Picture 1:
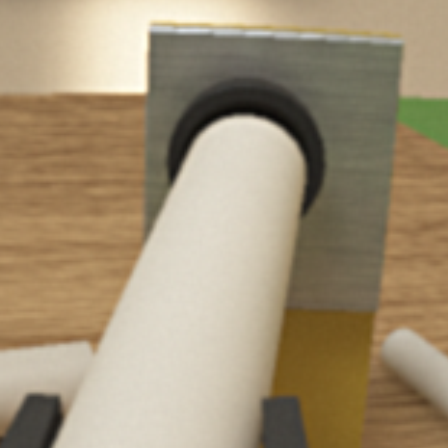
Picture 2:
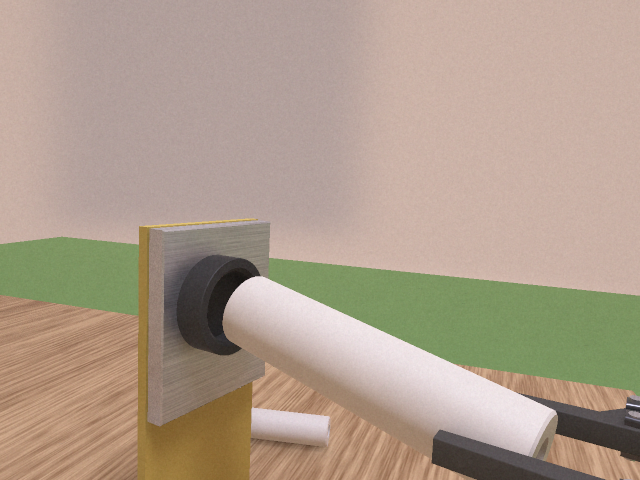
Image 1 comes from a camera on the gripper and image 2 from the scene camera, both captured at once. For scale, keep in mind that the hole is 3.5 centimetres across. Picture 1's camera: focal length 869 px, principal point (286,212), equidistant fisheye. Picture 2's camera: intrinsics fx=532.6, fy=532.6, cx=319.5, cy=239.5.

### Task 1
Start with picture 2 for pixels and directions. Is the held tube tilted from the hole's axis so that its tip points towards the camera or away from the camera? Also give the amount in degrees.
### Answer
away, 3°
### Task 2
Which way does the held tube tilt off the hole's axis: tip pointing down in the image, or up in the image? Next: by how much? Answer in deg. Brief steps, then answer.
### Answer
Tip at (250,310)
50 mm back along its center line: (330,352)
If it were straight, that would be at (340,329)
The difference has a component of 23.8 px down in the image
At about 2.35 px/mm, that's 23.8 / 2.35 = 10.1 mm
Its rear end leans asin(10.1 / 50) = 12° that way, so its tip points up in the image
=> up, 12°
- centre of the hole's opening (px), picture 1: (246,164)
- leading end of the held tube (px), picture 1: (246,172)
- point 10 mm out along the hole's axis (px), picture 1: (246,172)
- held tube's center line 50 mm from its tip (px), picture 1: (219,258)
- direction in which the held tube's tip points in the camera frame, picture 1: [0.09, -0.45, 0.89]
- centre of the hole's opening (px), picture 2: (234,306)
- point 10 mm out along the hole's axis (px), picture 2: (250,310)
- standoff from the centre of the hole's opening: 9.7 mm
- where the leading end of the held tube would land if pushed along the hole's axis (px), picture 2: (234,306)
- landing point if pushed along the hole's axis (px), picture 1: (246,164)
